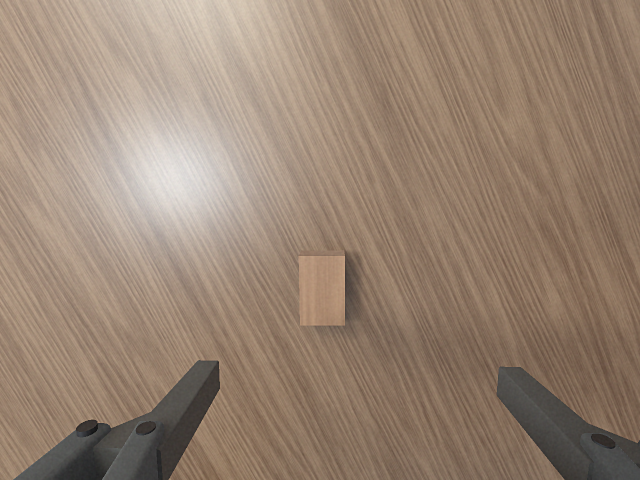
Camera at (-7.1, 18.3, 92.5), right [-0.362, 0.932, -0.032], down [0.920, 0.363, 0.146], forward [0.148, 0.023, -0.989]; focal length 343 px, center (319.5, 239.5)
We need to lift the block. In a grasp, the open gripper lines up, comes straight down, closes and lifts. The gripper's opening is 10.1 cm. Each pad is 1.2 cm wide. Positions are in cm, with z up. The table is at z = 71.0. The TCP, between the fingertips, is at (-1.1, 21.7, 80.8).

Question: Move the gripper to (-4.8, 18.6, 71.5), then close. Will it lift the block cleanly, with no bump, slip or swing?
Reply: No

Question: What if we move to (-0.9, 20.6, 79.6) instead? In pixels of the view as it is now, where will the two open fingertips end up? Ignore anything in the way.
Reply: (203, 353) and (457, 359)

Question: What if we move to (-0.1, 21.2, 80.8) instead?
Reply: (200, 392) and (475, 399)

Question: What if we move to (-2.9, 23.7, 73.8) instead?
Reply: (303, 293) and (485, 296)

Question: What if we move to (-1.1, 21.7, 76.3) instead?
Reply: (249, 327) and (454, 331)

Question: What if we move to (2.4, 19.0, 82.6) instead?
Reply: (94, 466) and (401, 476)

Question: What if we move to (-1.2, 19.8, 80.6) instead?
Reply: (175, 351) and (450, 357)

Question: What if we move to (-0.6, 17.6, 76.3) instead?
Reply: (169, 307) and (373, 310)
